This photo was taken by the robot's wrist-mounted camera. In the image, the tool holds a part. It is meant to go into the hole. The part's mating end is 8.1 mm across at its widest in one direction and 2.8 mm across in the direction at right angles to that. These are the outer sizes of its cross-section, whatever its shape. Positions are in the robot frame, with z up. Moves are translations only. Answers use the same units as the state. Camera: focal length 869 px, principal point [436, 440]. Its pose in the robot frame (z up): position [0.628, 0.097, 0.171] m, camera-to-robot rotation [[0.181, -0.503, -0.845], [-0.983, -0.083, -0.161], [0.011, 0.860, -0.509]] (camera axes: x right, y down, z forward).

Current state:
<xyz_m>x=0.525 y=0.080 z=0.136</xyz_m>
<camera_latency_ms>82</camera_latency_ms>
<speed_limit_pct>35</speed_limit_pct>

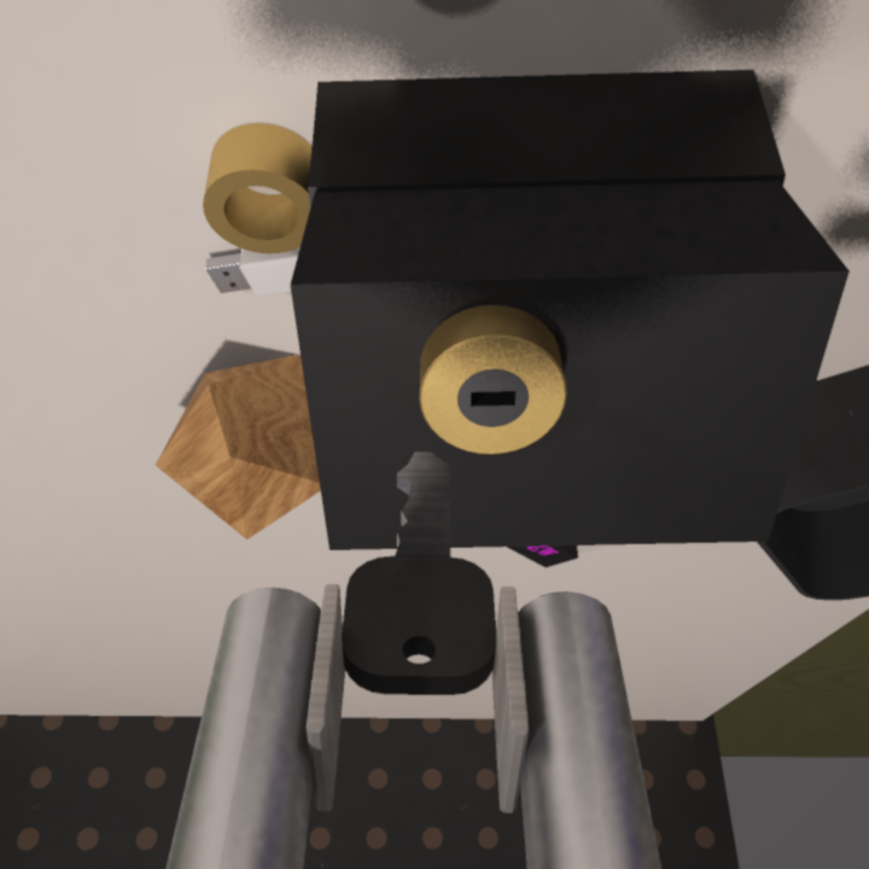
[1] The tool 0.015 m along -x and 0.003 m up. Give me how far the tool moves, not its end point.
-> x=-0.015 y=0.000 z=0.003
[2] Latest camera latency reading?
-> 82 ms
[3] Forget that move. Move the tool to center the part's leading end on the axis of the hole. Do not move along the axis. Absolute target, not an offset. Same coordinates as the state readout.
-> x=0.514 y=0.065 z=0.141
